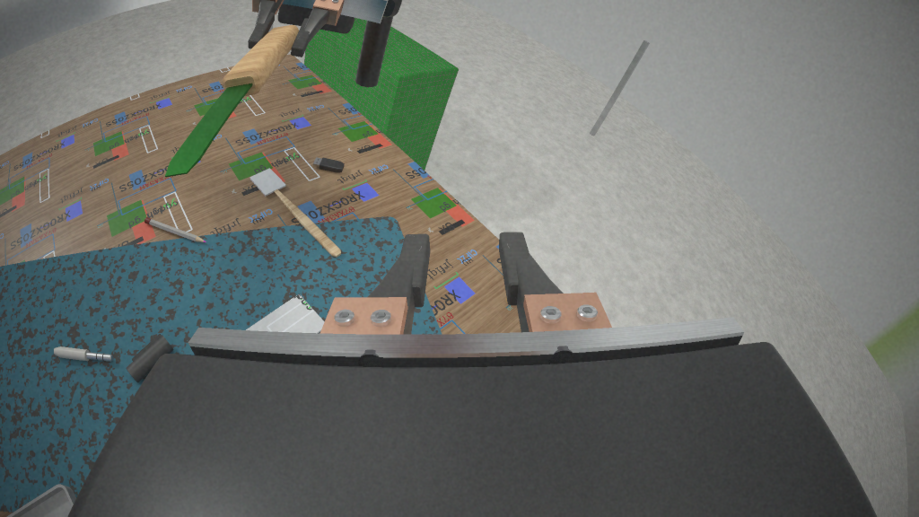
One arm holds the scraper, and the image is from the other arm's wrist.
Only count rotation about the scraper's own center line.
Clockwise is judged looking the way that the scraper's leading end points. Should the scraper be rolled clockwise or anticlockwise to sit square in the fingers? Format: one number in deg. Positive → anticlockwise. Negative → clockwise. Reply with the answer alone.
19
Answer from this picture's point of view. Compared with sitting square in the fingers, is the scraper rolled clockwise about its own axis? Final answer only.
No
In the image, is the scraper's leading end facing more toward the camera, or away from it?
Toward
